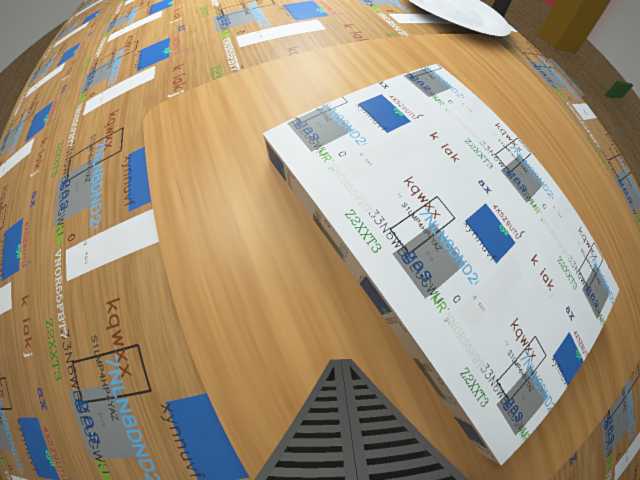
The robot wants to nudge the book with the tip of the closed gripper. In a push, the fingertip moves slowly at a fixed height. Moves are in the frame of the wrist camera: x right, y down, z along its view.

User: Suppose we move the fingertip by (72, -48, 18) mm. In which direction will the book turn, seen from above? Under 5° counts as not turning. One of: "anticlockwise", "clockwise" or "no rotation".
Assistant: anticlockwise
